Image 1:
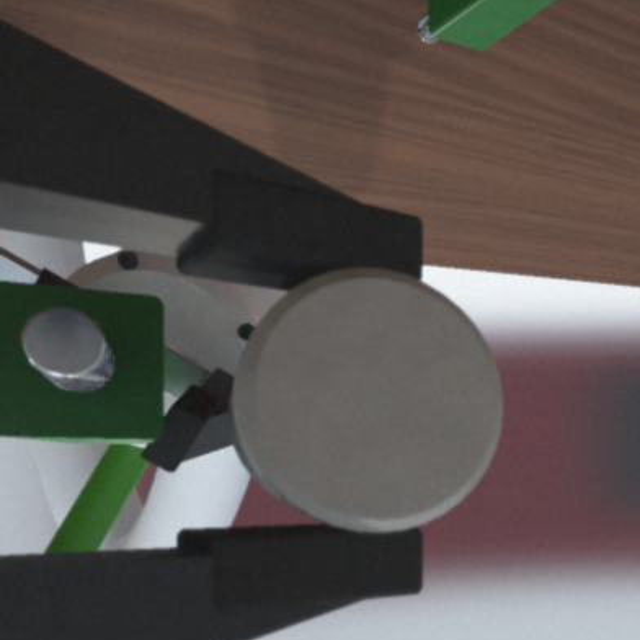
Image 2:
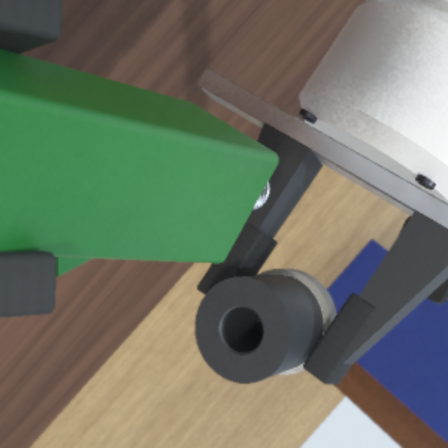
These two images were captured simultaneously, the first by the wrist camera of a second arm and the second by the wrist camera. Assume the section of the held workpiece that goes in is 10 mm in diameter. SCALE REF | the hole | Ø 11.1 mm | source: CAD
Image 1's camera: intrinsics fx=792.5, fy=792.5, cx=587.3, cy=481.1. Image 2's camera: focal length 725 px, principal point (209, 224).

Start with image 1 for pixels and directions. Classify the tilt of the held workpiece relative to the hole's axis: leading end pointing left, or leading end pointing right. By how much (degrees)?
0°
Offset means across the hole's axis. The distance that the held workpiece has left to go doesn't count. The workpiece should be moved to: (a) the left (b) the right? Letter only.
b
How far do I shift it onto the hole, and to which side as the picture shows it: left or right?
32.7 mm to the right
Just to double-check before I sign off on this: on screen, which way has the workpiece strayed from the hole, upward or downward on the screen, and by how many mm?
Upward, 10.4 mm
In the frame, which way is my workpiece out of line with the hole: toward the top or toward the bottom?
top
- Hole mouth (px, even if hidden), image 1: (326, 419)
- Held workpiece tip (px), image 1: (64, 341)
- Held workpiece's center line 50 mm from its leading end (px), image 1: (91, 381)
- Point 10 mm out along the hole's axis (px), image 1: (314, 424)
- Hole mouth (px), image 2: (241, 330)
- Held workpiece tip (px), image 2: (250, 189)
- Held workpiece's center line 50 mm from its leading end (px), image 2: (123, 168)
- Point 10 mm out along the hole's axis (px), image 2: (222, 334)
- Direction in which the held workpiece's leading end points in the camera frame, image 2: [0.47, 0.03, 0.88]
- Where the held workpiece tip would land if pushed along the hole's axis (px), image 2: (272, 193)
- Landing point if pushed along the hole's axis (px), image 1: (54, 325)
